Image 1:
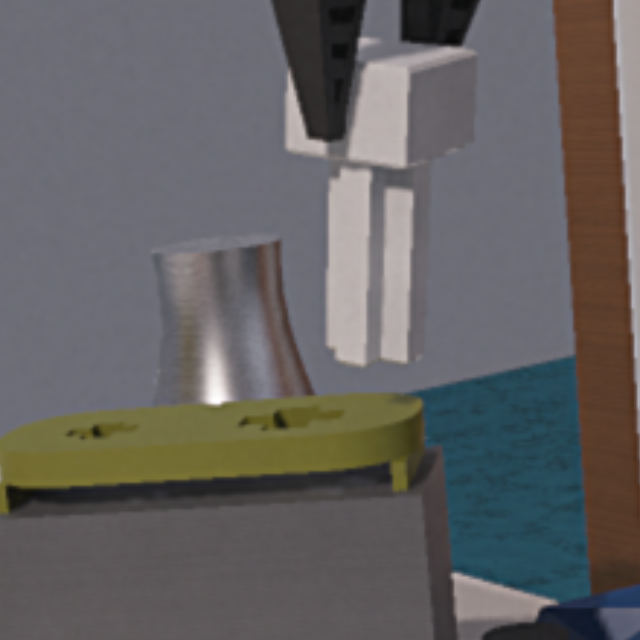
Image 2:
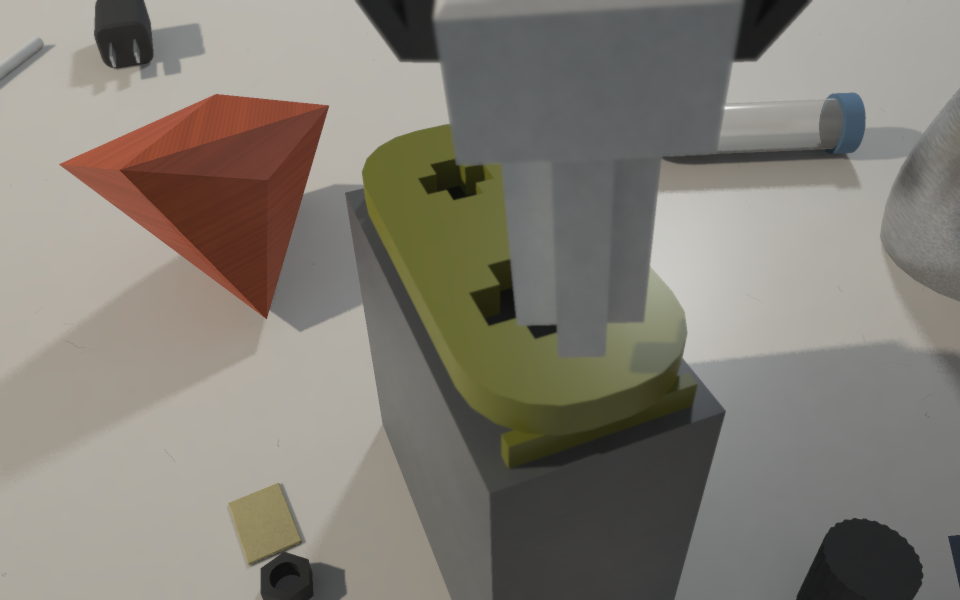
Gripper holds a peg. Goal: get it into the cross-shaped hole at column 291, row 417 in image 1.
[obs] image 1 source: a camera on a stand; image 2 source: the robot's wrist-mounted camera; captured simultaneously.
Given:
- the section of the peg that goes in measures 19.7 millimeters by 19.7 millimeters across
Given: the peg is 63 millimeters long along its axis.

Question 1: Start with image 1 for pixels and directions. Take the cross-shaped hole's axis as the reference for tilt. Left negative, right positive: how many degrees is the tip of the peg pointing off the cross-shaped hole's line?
-6°
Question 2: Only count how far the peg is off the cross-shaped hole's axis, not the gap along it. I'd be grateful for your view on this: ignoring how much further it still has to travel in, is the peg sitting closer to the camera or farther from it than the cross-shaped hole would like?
closer
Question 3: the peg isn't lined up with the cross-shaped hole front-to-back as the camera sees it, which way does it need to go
back, away from the camera
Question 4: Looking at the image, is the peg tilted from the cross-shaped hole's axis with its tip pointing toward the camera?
No
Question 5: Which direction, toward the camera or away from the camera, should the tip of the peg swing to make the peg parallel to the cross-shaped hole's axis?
Toward
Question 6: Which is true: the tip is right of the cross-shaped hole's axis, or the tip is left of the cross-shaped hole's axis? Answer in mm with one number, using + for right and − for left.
19
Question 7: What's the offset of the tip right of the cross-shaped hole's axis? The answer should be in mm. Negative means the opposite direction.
19
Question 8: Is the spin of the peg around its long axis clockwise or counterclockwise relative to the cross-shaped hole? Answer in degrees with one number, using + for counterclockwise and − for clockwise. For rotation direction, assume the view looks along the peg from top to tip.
-24
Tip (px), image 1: [374, 355]
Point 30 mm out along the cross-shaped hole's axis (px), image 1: [277, 279]
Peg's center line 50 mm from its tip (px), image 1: [381, 118]
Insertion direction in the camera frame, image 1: [0.10, 0.96, 0.25]
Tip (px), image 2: [579, 310]
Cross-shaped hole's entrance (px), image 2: [534, 293]
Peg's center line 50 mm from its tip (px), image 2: [579, 39]
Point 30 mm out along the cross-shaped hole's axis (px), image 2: [538, 155]
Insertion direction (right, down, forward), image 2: [0.02, 0.74, 0.67]
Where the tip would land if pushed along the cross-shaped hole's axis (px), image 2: [574, 363]
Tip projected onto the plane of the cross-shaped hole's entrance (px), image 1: [380, 412]
